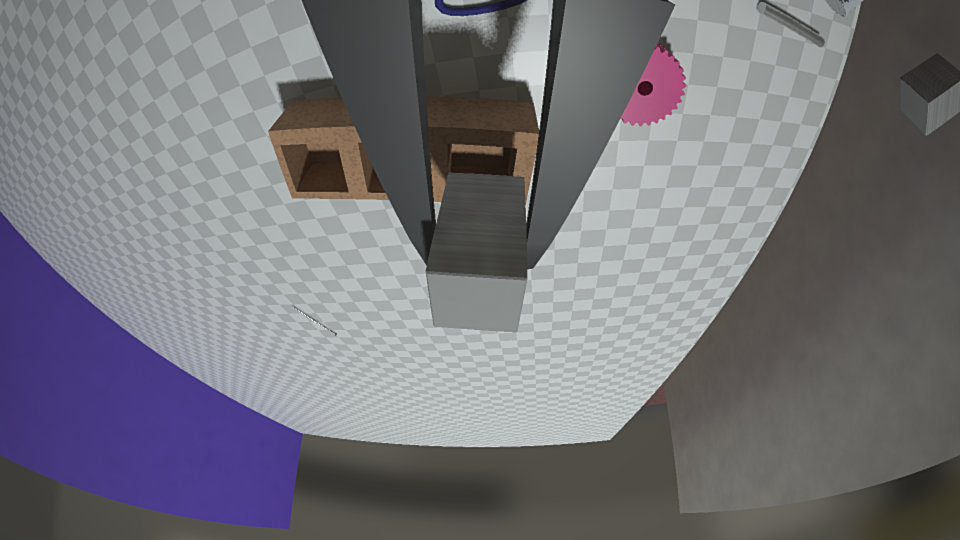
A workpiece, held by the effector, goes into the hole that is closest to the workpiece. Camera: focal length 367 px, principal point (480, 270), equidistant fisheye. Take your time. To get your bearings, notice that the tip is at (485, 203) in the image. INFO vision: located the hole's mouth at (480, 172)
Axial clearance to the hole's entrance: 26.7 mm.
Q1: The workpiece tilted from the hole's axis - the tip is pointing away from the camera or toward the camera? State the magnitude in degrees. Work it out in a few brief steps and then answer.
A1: If it were straight, the workpiece would be seen about 43° from end-on
It's seen about 38° from end-on
Its tail end leans 43 - 38 = 5° toward the camera, so its tip points away from the camera
Answer: 5 degrees away
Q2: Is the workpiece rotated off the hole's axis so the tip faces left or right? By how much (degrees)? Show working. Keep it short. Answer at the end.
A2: Tip at (485, 203)
50 mm back along its center line: (478, 274)
If it were straight, that would be at (483, 279)
The difference has a component of 5.2 px left
At about 2.26 px/mm, that's 5.2 / 2.26 = 2.3 mm
Its tail end leans asin(2.3 / 50) = 3° that way, so its tip points right
Answer: 3 degrees right
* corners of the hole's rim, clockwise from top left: (447, 143), (517, 148), (509, 199), (447, 195)
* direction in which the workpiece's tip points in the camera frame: [0.07, -0.75, 0.66]
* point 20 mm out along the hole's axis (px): (479, 195)
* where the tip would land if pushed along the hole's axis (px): (486, 172)
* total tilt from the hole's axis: 5 degrees
